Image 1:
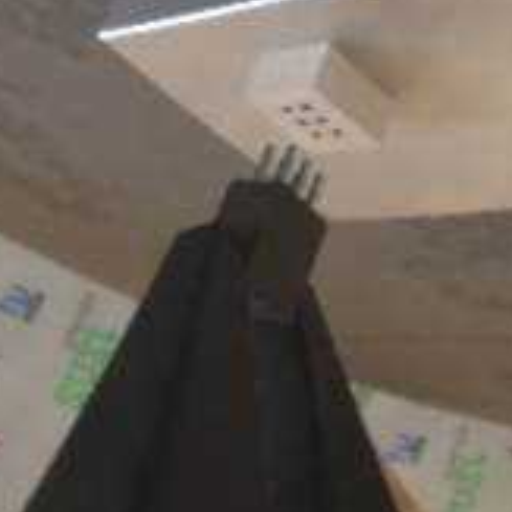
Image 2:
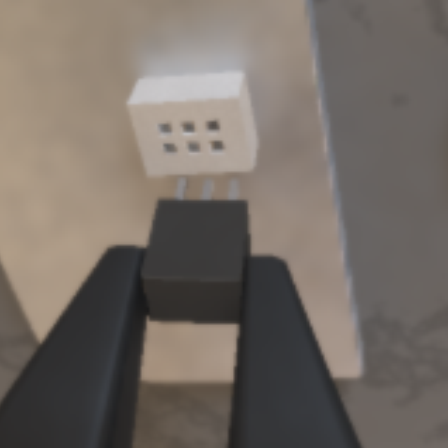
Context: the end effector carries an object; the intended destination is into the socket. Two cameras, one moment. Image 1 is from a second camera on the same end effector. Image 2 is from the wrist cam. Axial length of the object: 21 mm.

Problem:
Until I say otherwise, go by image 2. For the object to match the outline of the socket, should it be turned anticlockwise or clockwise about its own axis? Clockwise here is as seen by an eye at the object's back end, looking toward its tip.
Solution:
Anticlockwise
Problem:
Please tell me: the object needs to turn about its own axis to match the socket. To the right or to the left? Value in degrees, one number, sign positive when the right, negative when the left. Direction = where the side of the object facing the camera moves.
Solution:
-7
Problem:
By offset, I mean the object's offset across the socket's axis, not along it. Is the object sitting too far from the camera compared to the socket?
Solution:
Yes
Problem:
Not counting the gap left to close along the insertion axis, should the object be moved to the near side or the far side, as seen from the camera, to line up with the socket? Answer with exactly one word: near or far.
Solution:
near
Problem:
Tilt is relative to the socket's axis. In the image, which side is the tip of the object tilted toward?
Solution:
Left
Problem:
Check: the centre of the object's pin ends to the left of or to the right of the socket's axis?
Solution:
Right
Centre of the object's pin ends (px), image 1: [296, 161]
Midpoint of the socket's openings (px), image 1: [312, 122]
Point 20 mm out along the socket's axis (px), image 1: [266, 249]
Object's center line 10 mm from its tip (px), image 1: [271, 226]
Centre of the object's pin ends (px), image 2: [209, 191]
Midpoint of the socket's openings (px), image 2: [190, 138]
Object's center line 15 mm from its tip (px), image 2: [198, 268]
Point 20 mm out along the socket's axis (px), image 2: [163, 229]
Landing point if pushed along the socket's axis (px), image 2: [218, 155]
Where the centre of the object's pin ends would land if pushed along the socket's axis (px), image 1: [315, 107]
